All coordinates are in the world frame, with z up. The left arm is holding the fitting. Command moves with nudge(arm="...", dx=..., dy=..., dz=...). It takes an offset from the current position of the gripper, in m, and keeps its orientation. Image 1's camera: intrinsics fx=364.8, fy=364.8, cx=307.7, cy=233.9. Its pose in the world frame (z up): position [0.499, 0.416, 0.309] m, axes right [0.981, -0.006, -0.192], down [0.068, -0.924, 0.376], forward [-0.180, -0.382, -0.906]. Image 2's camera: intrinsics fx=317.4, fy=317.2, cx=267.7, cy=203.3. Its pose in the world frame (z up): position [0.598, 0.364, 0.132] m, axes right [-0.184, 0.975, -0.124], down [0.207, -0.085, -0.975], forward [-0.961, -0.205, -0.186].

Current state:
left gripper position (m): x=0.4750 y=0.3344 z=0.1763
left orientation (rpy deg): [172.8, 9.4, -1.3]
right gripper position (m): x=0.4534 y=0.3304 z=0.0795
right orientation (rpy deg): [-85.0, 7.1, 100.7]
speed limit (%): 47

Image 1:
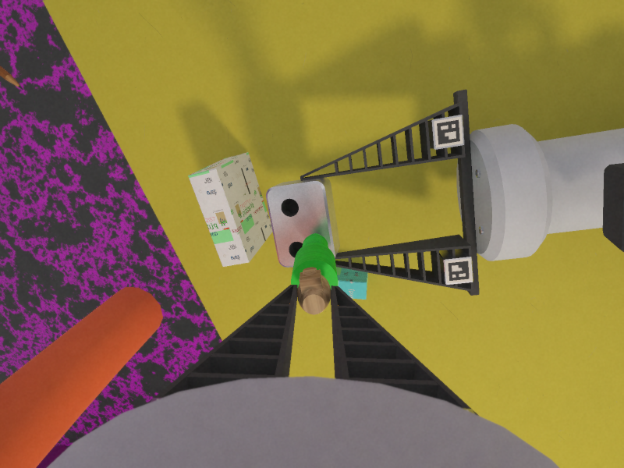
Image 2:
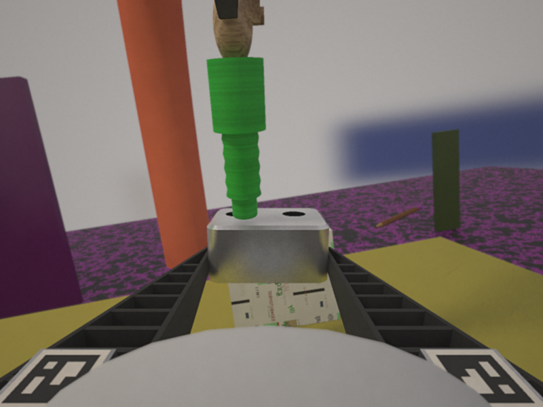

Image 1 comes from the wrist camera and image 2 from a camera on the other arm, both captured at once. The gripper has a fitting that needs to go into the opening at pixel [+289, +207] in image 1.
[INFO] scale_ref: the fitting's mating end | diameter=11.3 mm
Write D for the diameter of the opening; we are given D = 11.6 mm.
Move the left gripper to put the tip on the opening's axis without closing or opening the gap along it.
nudge(arm="left", dx=-0.0174, dy=0.0201, dz=-0.0028)
